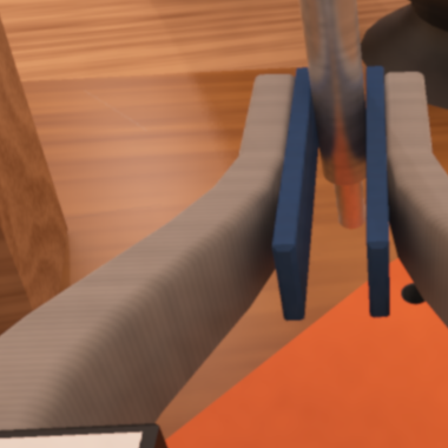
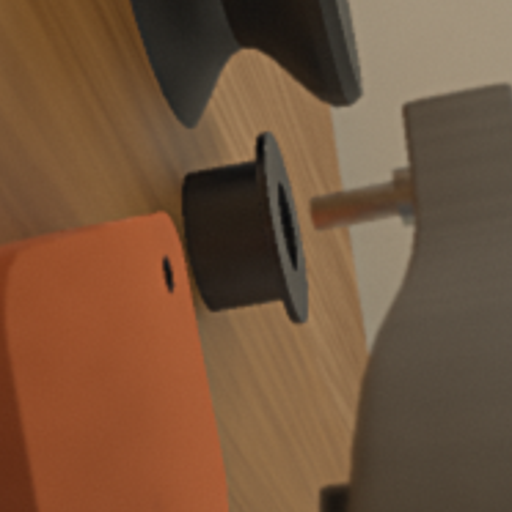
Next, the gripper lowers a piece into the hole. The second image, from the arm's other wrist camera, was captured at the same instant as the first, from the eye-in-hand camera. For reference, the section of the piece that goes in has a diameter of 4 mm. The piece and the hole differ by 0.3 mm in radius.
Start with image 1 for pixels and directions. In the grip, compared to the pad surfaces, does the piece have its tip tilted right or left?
Right

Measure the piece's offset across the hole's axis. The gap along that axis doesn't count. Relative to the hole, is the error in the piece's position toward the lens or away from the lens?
Toward the lens

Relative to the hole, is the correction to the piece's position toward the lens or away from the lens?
Away from the lens

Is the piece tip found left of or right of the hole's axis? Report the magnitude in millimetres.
10 mm left

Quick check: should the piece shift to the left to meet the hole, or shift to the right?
It should shift to the right.

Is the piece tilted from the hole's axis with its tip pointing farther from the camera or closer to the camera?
Farther

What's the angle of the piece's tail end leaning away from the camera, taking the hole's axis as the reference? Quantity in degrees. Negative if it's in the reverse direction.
-3

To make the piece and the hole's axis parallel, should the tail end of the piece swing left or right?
Right

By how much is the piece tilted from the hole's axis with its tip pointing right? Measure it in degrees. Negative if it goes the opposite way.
4
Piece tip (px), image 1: [352, 219]
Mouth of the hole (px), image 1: [415, 293]
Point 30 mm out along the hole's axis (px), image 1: [424, 151]
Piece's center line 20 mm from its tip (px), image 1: [340, 110]
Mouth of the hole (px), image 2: [168, 274]
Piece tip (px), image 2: [313, 214]
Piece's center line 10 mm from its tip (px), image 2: [400, 197]
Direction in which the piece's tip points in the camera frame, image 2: [-0.94, 0.21, 0.28]
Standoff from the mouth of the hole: 21 mm
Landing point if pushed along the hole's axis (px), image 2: [141, 246]
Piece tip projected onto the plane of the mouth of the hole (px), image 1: [352, 314]

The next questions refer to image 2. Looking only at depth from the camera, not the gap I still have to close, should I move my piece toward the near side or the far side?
Toward the far side.

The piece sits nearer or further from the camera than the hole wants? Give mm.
Nearer, 11 mm.
